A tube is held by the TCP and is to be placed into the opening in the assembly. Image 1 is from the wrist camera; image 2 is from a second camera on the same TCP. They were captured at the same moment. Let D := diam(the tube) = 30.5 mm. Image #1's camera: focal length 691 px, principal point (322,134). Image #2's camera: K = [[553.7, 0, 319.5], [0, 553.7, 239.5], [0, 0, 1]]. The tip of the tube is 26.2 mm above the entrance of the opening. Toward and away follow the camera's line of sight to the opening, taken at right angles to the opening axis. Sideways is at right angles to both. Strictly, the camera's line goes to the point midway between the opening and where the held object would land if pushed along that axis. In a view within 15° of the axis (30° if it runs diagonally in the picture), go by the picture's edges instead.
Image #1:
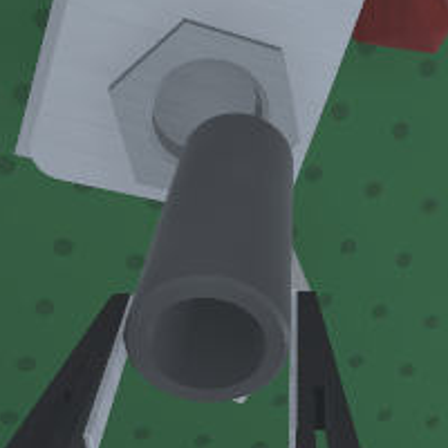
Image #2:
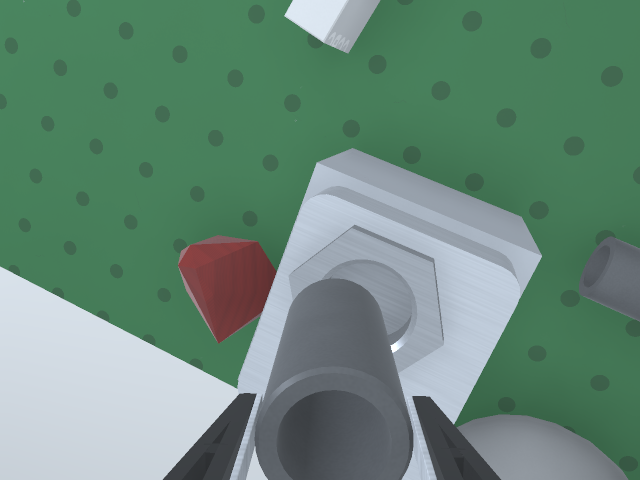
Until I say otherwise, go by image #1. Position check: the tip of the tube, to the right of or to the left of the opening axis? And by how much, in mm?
4.0 mm right
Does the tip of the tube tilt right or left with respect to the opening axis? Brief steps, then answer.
Tip at (237,163)
50 mm back along its center line: (218,278)
If it were straight, that would be at (269,261)
The difference has a component of 54.3 px left
At about 4.88 px/mm, that's 54.3 / 4.88 = 11.1 mm
Its back end leans asin(11.1 / 50) = 13° that way, so its tip points right
=> Right
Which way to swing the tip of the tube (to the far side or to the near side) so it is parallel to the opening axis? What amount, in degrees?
1 degree to the far side
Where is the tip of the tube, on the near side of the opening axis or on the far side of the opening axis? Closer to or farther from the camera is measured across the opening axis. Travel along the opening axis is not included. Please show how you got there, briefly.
Image #1: tip at (237,163), opening at (209,118)
Image #2: tip at (334,325), opening at (364,309)
Let g be the gap along the axis, d the offset away from image #1's camera, and s the offset to the right in image #1
s ≈ 4.0 mm
In image #1 it looks 13.9 mm out along the axis: 0.36 g + 0.93 d - 0.02 s = 13.9
In image #2 it looks 8.5 mm out along the axis: 0.39 g - 0.75 d + 0.53 s = 8.5
Solving: g = 25.9 mm, d = 5.0 mm
=> Far side
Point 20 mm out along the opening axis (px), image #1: (216,143)
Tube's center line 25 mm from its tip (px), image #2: (334,355)
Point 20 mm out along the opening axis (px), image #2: (353,331)
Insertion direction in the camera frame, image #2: [0.24, -0.23, 0.94]
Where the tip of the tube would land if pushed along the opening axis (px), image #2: (350,298)
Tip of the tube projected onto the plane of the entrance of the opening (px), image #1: (226,129)
